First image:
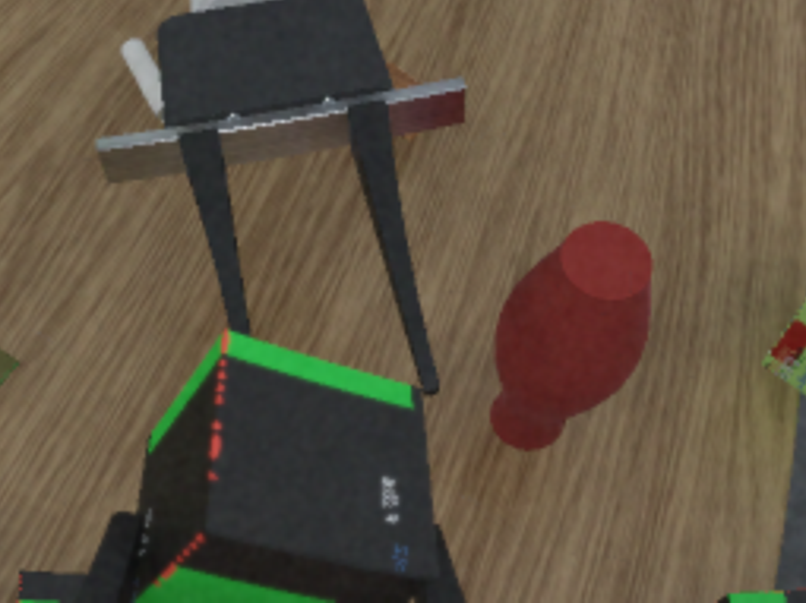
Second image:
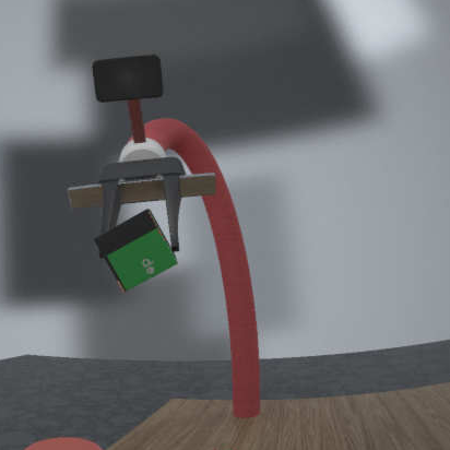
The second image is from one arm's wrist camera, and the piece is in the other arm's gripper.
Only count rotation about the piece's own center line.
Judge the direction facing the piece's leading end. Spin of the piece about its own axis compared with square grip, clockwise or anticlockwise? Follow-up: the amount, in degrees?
anticlockwise, 23.7°
